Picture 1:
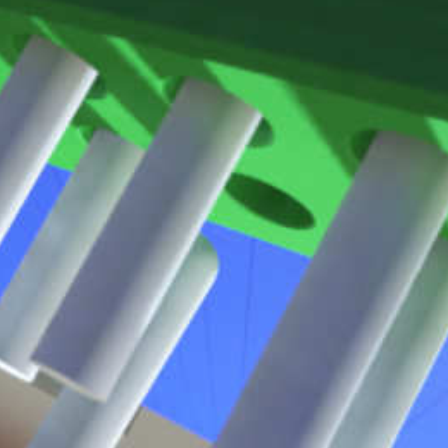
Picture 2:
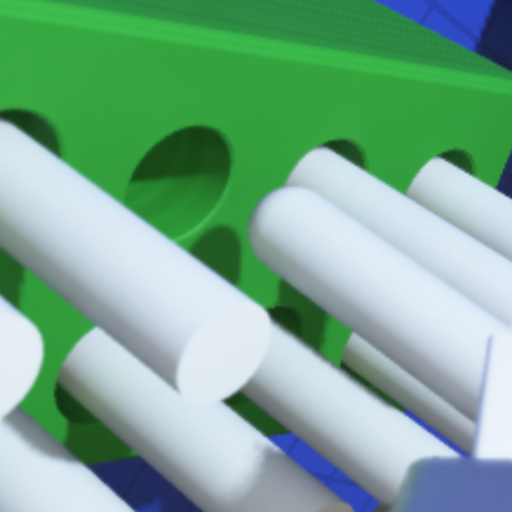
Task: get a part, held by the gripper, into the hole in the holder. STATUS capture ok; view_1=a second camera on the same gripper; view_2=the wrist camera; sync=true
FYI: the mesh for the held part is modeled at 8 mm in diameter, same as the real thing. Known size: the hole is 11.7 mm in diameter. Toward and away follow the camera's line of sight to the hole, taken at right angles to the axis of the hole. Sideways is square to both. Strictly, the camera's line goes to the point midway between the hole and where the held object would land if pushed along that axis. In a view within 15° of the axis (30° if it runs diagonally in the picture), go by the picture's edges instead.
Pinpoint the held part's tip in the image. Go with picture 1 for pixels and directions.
(199, 234)
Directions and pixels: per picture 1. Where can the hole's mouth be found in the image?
(263, 201)
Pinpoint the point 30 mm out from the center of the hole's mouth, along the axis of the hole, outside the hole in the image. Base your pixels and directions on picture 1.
(135, 438)
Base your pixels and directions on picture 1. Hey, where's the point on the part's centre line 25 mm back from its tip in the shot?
(85, 422)
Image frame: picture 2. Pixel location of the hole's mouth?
(181, 185)
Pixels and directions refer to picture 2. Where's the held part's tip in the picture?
(264, 209)
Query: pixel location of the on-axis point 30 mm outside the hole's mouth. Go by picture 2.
(405, 341)
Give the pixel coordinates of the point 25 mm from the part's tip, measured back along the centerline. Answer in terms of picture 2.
(455, 348)
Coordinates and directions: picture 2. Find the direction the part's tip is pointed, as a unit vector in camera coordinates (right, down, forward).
[-0.76, -0.43, 0.50]
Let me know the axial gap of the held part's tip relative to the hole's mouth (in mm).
6.0 mm
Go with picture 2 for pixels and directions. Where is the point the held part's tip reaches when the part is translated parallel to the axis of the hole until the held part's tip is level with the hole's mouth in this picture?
(224, 182)
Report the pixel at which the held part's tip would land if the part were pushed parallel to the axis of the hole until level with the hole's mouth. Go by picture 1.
(224, 189)
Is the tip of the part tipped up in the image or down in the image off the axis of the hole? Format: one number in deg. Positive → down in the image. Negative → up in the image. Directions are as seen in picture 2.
-2
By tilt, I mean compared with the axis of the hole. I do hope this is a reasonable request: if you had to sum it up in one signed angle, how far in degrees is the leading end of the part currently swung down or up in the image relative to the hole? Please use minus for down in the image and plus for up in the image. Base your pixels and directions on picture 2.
+2°
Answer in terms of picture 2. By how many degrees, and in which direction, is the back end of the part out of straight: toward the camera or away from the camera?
3°, away from the camera
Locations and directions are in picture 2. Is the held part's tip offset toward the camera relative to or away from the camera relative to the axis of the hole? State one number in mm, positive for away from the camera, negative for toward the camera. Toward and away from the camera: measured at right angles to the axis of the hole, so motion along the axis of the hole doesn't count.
4.5
